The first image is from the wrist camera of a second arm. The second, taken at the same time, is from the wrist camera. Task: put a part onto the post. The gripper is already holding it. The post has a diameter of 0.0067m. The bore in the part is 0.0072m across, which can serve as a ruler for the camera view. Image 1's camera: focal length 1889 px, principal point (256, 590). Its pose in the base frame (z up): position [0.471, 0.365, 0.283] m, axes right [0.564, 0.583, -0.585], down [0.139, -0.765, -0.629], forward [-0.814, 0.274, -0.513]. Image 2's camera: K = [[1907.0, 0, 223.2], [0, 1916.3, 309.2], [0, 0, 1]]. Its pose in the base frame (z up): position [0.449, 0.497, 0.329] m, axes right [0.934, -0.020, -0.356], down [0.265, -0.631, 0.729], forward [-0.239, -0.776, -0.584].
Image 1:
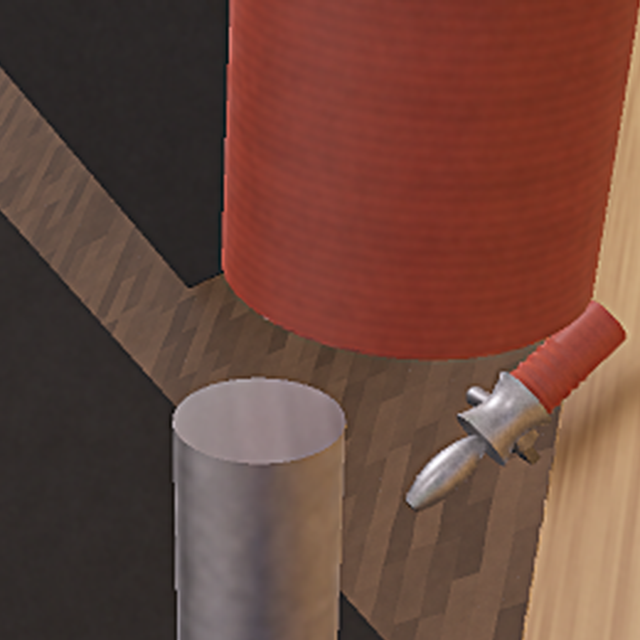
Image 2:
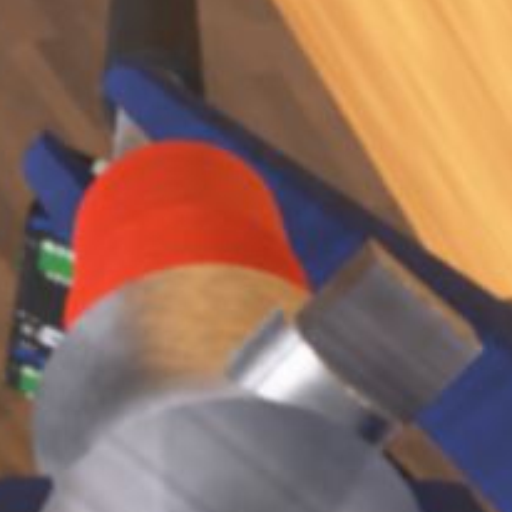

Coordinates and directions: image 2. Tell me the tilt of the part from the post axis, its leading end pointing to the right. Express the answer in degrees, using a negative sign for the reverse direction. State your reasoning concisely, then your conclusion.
Leading end at (177, 239)
30 mm back along its center line: (205, 426)
If it were straight, that would be at (183, 432)
The difference has a component of 22.2 px to the right
At about 18.4 px/mm, that's 22.2 / 18.4 = 1.2 mm
Its back end leans asin(1.2 / 30) = 2° that way, so its leading end points to the left
Answer: -2
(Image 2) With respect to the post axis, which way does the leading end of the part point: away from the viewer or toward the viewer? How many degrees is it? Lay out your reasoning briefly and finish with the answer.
If it were straight, the part would be seen about 20° from end-on
It's seen about 20° from end-on
Its back end leans 20 - 20 = 0°
Answer: 0 degrees
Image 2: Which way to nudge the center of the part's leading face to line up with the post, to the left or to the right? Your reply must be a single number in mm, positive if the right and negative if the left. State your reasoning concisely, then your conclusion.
Leading end at (177, 239), post at (151, 298)
Gap along the axis ≈ 4.7 mm
Pushed straight on, it lands at (177, 216)
Its miss has a component of 26.6 px to the right
Scale that way ≈ 13.94 px/mm
Offset = 26.6 / 13.94 = 1.9 mm
Answer: -1.9
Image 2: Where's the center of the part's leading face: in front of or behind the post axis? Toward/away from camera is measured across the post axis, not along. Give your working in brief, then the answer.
Image 2: leading end at (177, 239), post at (151, 298)
Image 1: leading end at (406, 273), post at (259, 419)
Let g be the gap along the axis, d the offset away from image 2's camera, and s the offset to the right in image 2
s ≈ 1.9 mm
In image 2 it looks -4.0 mm out along the axis: 0.38 g + 0.93 d - 0.02 s = -4.0
In image 1 it looks 5.6 mm out along the axis: 0.87 g - 0.36 d - 0.34 s = 5.6
Solving: g = 4.6 mm, d = -6.2 mm
Answer: In front
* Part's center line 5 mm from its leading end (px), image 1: (418, 151)
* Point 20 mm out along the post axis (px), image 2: (150, 418)
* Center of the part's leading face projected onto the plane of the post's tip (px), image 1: (400, 380)
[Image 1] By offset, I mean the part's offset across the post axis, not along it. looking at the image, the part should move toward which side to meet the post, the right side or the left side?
the left side
